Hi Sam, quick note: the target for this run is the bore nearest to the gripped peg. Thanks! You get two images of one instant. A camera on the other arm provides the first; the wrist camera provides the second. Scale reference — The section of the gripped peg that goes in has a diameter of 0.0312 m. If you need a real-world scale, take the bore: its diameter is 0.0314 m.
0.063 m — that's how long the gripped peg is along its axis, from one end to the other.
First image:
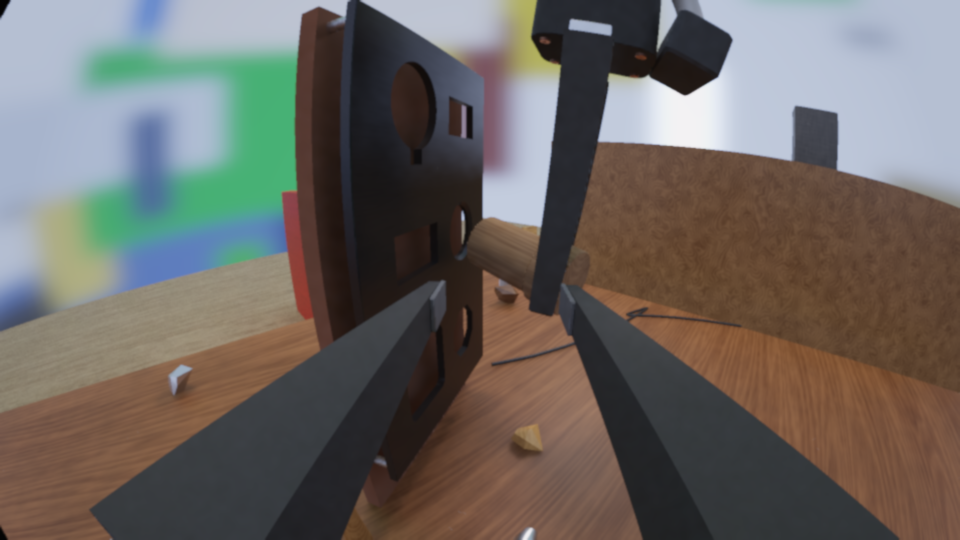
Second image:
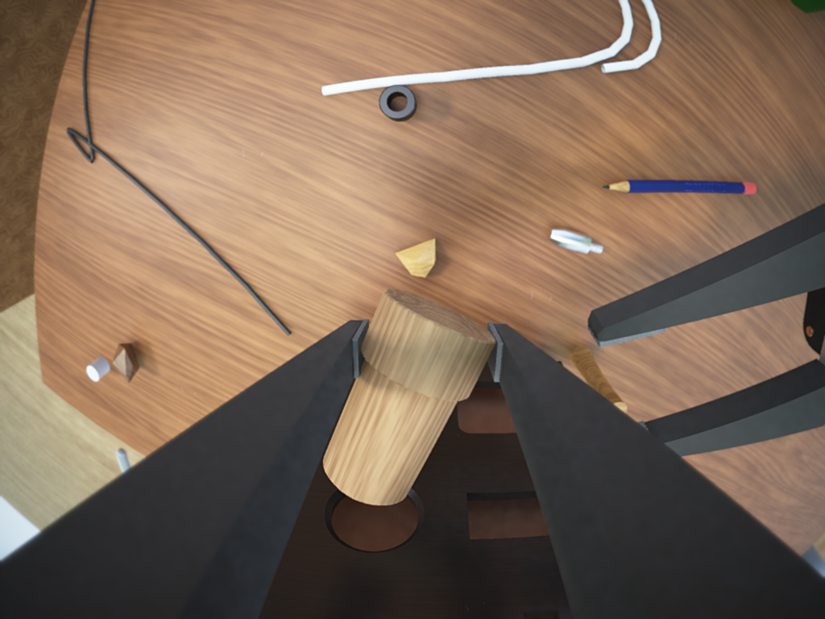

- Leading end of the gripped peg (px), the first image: (483, 240)
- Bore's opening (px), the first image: (462, 230)
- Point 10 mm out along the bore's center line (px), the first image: (477, 231)
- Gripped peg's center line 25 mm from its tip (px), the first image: (515, 256)
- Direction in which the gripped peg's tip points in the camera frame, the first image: [-0.74, -0.40, 0.54]
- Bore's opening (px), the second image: (374, 511)
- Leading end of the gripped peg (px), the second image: (364, 477)
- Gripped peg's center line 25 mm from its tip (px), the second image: (392, 420)
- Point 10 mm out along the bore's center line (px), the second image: (372, 494)
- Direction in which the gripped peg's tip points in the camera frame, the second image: [-0.40, 0.90, 0.17]
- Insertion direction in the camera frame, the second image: [-0.01, 0.92, 0.39]
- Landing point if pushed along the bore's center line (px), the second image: (366, 499)
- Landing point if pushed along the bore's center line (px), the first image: (464, 238)
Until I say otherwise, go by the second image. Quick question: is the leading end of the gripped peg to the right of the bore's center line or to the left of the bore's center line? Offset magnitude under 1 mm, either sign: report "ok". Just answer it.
Left
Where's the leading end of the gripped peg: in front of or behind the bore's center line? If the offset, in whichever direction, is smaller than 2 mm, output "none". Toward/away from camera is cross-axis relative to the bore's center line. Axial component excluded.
Behind
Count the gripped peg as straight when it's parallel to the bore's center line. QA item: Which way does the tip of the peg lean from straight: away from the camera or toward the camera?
The tip leans 8° toward the camera.
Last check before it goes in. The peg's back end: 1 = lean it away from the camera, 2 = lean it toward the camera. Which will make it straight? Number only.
2
